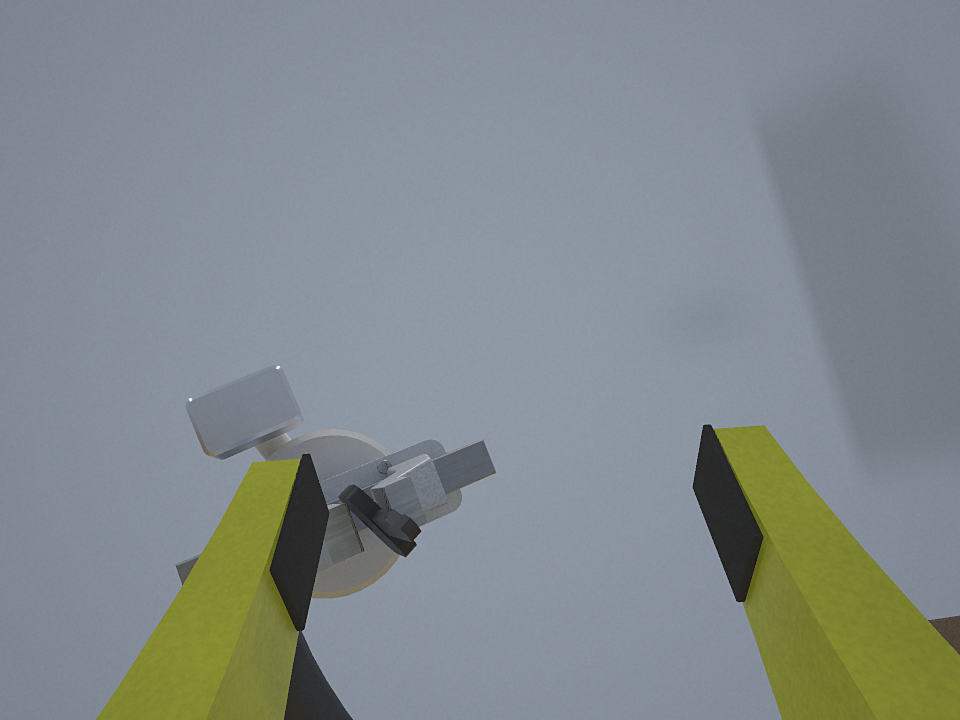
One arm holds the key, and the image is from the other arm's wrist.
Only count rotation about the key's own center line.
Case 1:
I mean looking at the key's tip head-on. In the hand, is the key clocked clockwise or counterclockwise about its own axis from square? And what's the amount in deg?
25° counterclockwise
